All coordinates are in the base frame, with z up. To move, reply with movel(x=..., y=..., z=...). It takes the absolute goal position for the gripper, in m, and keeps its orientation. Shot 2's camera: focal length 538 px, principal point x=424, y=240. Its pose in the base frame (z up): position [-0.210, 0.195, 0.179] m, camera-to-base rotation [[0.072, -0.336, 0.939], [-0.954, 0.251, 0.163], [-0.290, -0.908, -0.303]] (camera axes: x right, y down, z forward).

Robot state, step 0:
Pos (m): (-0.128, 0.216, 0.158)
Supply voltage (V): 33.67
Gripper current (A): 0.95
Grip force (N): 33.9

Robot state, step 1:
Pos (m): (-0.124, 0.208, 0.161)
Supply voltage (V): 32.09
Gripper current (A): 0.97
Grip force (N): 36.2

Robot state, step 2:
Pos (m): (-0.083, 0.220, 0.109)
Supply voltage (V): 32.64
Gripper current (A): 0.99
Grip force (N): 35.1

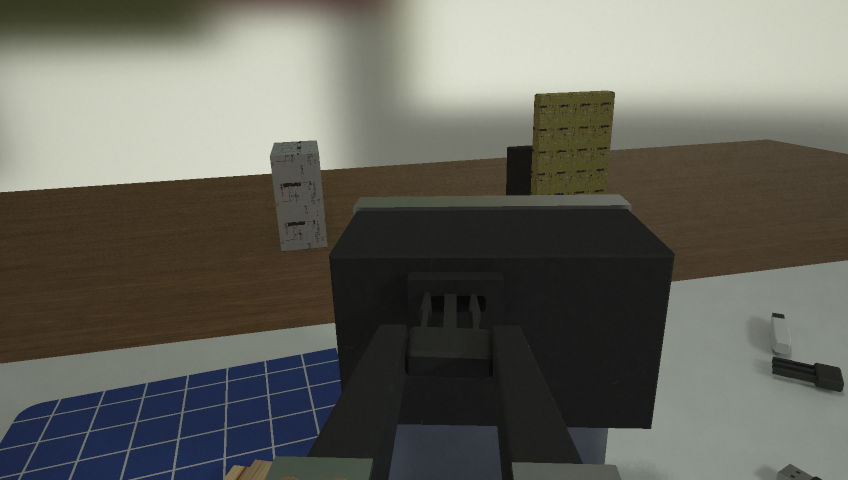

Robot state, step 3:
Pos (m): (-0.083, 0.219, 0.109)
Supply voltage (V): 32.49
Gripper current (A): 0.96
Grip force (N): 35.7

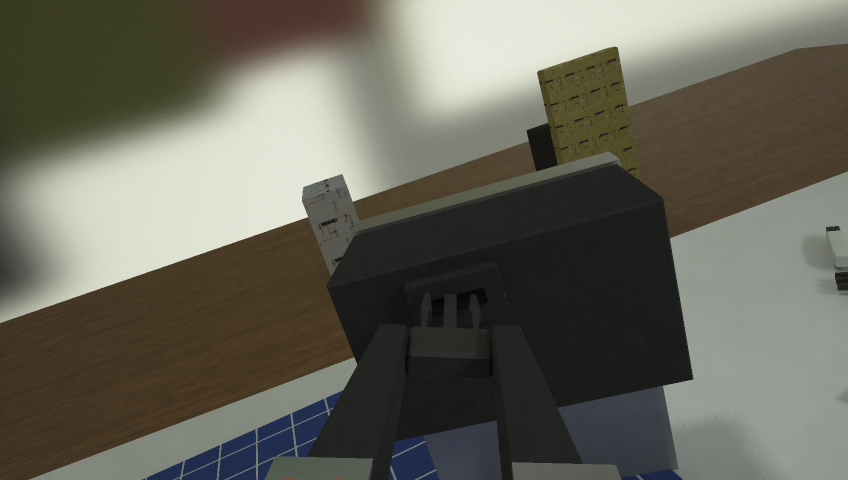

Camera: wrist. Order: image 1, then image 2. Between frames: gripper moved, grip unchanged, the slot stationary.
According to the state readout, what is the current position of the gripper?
(-0.083, 0.219, 0.109)

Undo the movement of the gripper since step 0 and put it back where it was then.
movel(x=-0.128, y=0.216, z=0.158)
